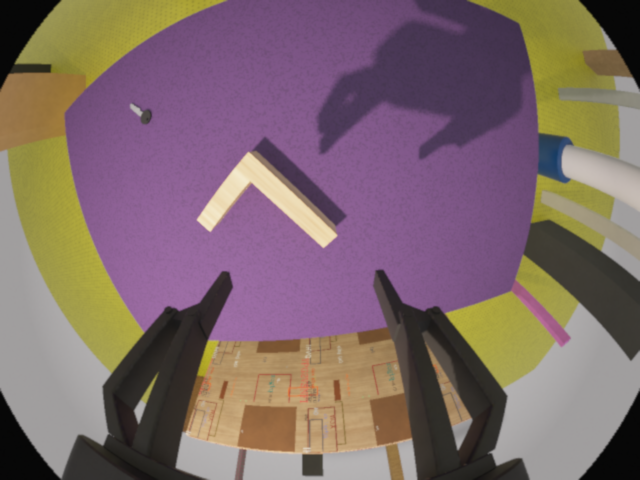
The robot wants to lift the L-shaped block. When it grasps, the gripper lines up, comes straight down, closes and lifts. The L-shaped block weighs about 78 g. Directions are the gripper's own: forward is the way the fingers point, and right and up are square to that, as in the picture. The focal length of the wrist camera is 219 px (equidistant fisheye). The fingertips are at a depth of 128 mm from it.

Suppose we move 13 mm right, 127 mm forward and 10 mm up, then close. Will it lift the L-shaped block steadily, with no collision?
No

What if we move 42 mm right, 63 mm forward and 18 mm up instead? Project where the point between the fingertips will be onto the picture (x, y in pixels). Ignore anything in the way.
(355, 216)

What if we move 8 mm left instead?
(287, 280)

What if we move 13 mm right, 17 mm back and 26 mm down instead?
(324, 330)

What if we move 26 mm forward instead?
(303, 258)

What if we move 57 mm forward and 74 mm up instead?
(302, 147)

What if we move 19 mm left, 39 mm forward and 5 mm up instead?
(278, 244)

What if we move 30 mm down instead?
(303, 316)

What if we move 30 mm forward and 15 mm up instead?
(302, 236)
